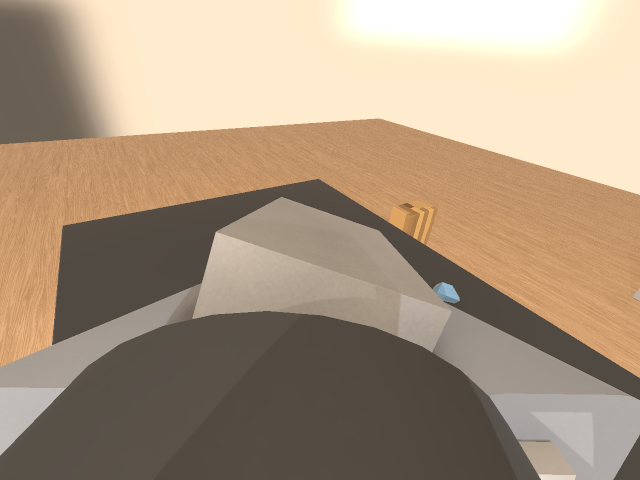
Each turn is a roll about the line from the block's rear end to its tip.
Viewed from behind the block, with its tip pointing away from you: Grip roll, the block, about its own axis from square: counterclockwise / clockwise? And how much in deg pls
Clockwise, 19 degrees

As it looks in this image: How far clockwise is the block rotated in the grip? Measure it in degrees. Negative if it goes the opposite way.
19

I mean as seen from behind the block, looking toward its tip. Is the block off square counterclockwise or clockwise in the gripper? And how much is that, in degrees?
Clockwise, 19 degrees
